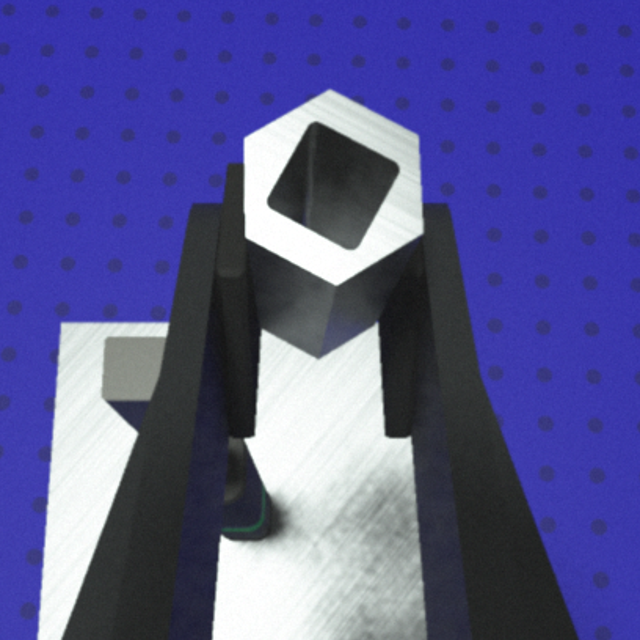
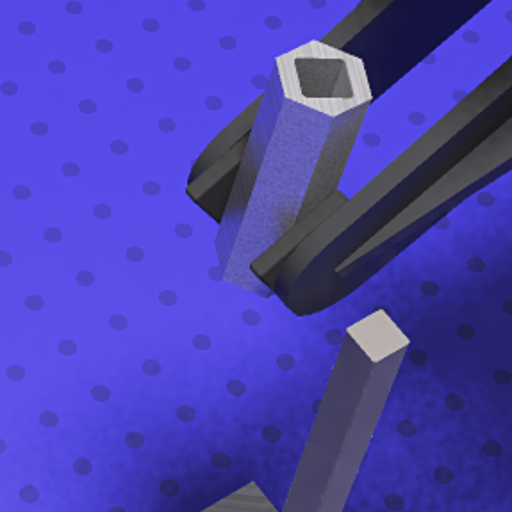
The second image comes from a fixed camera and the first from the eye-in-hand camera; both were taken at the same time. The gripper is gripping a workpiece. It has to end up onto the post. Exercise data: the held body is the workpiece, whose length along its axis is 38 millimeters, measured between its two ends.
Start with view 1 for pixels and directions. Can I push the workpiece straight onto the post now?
Not yet. Tilt the workpiece's upper end 6° away from the camera, pivoting on its bottom. Twist it 28° counterclockwise, as seen from its upper end. Move the workpiece 19.2 mm left and 1.0 mm toward the camera. Then guide it straight on.
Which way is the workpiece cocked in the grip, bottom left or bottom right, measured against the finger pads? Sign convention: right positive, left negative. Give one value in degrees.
-2
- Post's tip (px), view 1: [135, 368]
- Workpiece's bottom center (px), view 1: [316, 294]
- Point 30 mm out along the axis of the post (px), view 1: [64, 274]
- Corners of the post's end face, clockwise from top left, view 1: [104, 336], [168, 336], [166, 400], [100, 400]
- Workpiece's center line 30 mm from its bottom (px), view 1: [328, 215]
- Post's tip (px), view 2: [378, 335]
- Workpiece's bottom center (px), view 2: [257, 262]
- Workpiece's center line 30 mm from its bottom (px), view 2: [309, 117]
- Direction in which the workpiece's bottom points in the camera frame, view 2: [-0.15, 0.62, 0.77]
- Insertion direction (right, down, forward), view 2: [-0.08, 0.56, 0.83]
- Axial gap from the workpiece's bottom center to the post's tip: 0.8 mm
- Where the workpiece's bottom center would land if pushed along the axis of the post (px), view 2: [256, 265]
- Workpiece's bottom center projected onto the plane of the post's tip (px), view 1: [316, 297]
